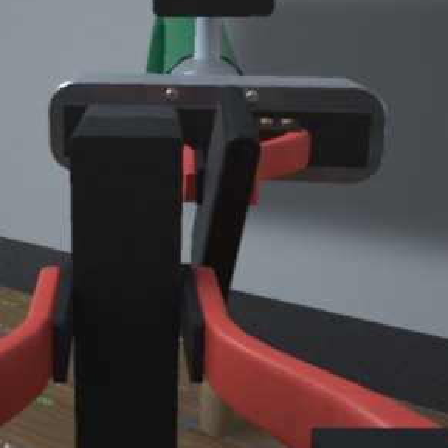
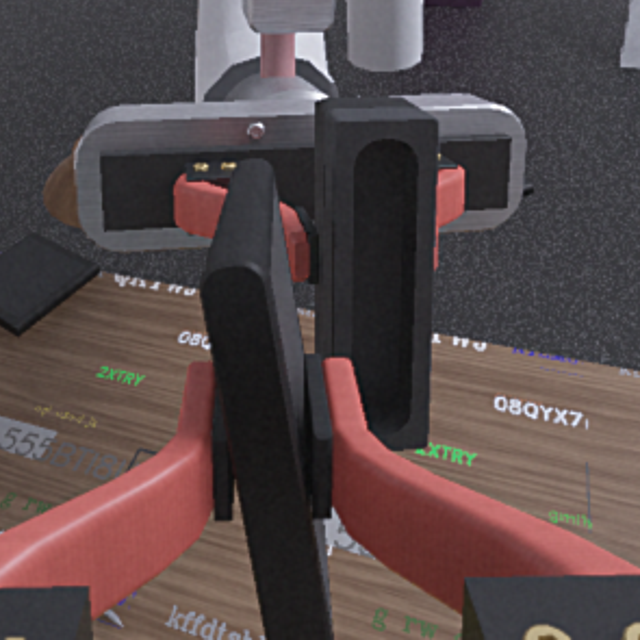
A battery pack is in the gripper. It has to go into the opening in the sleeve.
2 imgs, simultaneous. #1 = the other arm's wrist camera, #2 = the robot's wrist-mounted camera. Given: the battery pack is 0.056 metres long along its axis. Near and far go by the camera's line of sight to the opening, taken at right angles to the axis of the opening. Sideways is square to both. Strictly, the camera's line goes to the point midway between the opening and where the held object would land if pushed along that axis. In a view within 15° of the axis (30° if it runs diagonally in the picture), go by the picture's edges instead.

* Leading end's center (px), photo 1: (222, 249)
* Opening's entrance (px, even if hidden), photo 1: (131, 249)
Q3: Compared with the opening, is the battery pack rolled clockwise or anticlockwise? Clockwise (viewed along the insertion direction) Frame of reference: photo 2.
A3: Anticlockwise
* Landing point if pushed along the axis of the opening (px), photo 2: (274, 299)
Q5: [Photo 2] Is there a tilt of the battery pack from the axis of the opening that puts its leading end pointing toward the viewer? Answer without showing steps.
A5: No
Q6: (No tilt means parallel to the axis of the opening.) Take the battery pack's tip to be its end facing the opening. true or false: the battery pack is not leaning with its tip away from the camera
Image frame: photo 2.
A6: false
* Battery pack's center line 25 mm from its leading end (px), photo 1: (219, 205)
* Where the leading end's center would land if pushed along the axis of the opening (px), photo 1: (222, 253)
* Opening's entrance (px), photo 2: (383, 293)
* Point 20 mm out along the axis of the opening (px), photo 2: (410, 342)
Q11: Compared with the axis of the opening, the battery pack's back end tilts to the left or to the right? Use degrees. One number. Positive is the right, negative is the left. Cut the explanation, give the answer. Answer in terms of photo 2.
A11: -5
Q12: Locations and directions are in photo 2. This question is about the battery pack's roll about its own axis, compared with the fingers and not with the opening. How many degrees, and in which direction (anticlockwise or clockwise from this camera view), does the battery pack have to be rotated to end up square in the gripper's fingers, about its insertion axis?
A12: 9°, clockwise
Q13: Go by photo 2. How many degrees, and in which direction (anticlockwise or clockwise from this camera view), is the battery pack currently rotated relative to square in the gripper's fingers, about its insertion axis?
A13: 9°, anticlockwise
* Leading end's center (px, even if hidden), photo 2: (275, 303)
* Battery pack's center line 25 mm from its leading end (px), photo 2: (274, 366)
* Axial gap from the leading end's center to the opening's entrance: 1.7 mm
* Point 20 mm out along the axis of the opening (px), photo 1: (134, 214)
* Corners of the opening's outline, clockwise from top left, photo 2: (354, 140), (419, 139), (410, 433), (350, 437)
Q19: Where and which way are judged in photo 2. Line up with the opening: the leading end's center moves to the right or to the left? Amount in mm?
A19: 21.1 mm right
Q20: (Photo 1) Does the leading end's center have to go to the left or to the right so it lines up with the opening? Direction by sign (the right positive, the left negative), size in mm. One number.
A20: -22.1
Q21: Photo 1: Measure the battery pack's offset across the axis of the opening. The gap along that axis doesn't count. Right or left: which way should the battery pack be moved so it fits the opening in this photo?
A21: left
